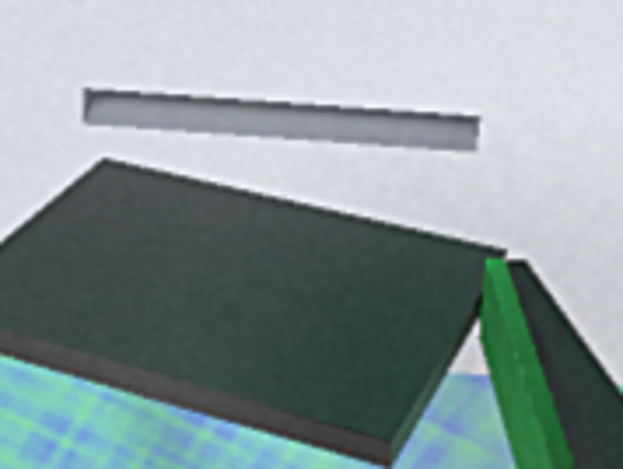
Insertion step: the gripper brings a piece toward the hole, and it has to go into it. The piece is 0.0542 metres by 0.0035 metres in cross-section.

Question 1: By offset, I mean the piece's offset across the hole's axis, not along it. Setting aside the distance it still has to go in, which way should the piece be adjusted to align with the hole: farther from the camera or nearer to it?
Farther
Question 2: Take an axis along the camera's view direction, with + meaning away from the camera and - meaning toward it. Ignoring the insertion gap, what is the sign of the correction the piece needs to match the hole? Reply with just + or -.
+
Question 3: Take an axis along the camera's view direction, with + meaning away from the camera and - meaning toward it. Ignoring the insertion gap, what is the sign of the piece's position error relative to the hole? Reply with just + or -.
-
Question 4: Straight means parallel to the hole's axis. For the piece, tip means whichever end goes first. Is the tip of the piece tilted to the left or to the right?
The tip is tilted to the right.
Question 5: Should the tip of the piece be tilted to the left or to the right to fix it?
The tip should be tilted to the left.
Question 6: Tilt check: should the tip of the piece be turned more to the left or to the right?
left
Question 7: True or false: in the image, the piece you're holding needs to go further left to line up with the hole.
True
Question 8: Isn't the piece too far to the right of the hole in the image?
Yes
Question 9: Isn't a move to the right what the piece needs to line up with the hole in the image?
No
